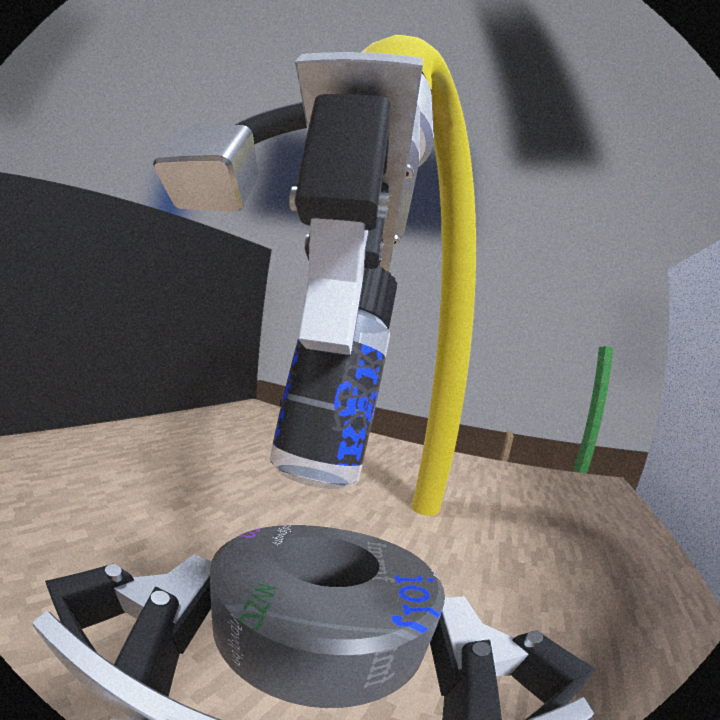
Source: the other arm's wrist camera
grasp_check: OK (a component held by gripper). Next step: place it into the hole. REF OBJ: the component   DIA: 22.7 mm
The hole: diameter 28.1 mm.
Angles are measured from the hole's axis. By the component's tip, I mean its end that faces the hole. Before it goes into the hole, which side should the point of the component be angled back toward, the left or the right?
It should be angled back toward the right.
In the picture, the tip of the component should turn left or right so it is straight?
right
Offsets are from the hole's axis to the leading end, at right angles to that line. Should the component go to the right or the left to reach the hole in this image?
The right
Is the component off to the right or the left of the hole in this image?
The left
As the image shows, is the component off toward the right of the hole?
No
